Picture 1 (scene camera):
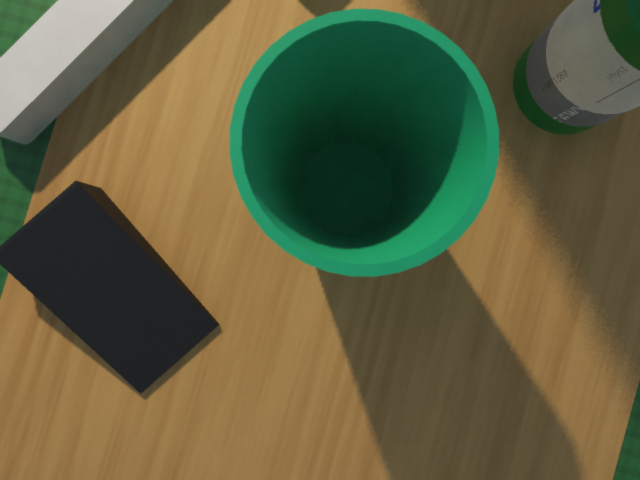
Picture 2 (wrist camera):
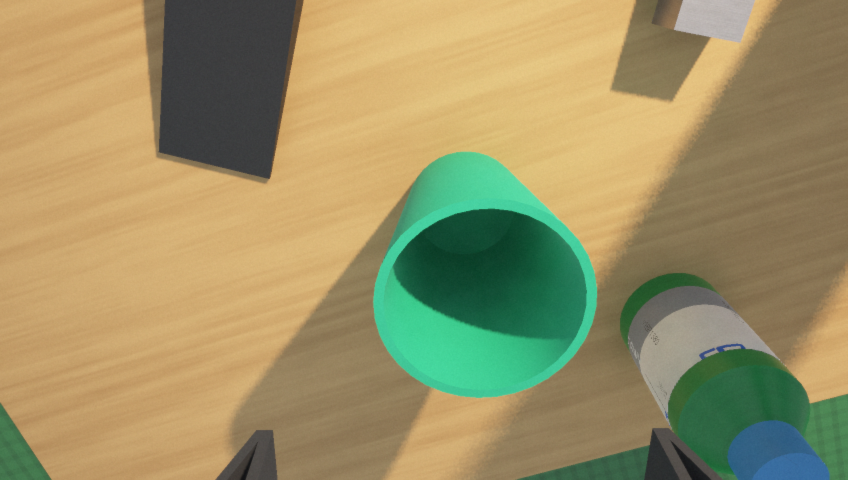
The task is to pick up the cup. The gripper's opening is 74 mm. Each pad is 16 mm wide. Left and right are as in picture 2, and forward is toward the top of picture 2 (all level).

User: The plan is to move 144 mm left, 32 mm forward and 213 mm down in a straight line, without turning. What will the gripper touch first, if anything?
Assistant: The plastic wedge
